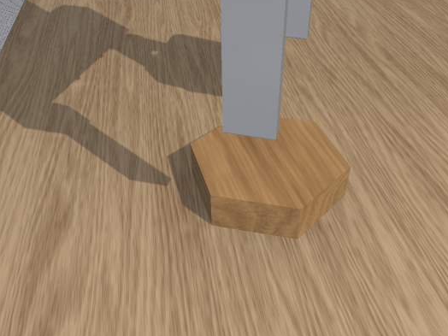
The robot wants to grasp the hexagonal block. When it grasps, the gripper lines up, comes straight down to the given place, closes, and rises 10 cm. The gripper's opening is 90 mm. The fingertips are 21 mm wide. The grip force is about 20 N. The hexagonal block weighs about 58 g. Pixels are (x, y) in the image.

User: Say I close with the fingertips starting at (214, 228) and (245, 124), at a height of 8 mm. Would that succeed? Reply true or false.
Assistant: true
